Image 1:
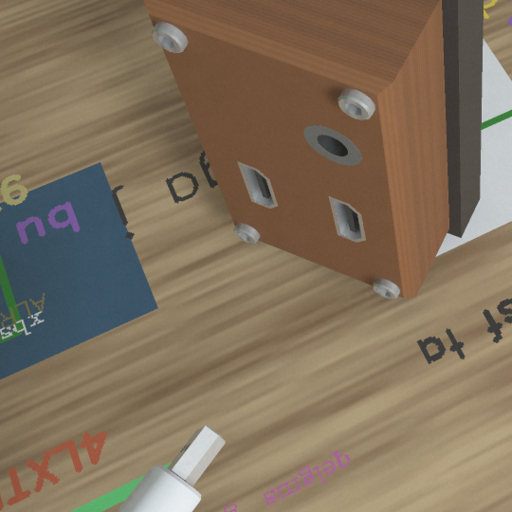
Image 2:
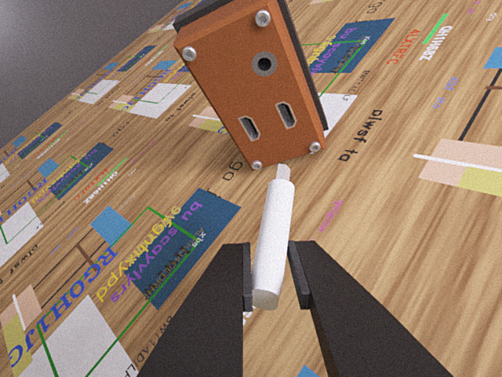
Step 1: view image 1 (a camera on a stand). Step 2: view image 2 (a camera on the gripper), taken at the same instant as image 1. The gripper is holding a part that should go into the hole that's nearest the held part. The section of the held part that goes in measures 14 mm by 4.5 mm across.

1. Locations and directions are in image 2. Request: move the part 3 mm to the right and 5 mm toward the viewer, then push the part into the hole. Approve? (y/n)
No. That move goes the wrong way. Tilt the part's back end 9° to the right and 3° toward the viewer, pivoting on its tip. Roll it 24° anticlockwise, as seen from its back end. Move the part 3 mm to the right and 5 mm away from the viewer. Then guide it straight in.
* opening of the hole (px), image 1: [348, 221]
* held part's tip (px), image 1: [212, 434]
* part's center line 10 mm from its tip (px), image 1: [173, 485]
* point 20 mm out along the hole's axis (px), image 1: [301, 308]
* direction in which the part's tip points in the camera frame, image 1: [0.53, -0.72, 0.44]
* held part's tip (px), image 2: [283, 176]
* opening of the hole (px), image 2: [287, 115]
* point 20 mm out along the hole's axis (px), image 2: [288, 140]
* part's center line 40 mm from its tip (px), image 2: [268, 274]
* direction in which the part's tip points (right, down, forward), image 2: [0.18, -0.77, 0.62]
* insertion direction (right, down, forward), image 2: [0.04, -0.73, 0.68]
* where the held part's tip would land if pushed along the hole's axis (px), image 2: [280, 106]
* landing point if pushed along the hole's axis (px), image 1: [339, 205]
